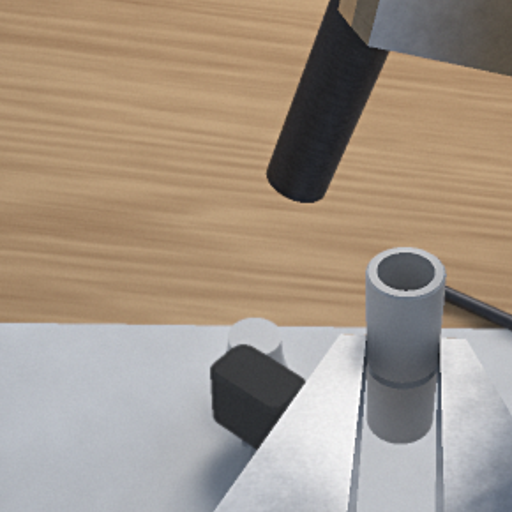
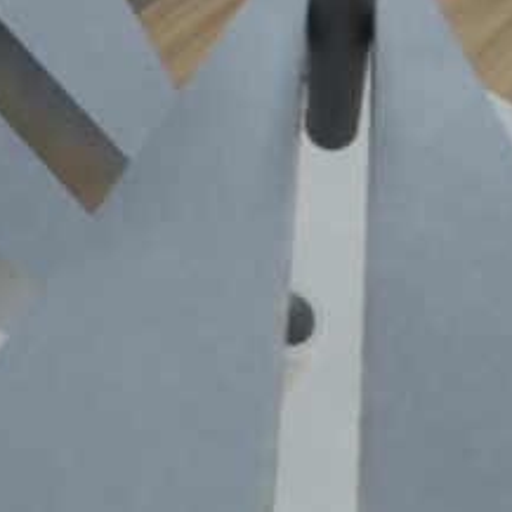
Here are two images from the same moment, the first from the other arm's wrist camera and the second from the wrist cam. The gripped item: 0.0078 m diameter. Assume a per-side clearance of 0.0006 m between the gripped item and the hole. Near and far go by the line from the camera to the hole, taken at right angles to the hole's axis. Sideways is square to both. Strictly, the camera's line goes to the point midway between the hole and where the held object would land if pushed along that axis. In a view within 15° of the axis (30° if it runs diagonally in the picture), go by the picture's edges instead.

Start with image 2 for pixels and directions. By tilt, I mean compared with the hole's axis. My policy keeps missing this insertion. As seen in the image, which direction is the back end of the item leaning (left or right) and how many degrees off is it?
Left, 7 degrees
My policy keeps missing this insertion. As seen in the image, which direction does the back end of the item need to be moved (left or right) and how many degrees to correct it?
Right, 7 degrees
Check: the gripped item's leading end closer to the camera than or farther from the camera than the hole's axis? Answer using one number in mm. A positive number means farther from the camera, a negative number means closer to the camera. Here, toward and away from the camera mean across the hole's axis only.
16
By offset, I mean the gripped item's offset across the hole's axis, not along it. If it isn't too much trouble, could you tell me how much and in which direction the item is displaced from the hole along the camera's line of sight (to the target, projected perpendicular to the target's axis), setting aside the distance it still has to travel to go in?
16 mm away from the camera
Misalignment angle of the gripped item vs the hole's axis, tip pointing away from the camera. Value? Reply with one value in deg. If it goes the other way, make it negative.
21
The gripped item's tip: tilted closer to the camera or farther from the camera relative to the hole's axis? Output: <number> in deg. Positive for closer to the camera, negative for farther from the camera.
-21
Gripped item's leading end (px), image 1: (296, 181)
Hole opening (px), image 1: (406, 271)
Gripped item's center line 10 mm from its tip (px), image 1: (323, 115)
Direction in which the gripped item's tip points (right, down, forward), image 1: [-0.37, 0.62, 0.69]
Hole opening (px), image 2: (285, 316)
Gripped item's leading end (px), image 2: (331, 125)
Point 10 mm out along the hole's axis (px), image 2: (304, 279)
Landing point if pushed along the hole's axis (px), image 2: (290, 217)
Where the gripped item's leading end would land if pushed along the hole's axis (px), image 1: (307, 312)
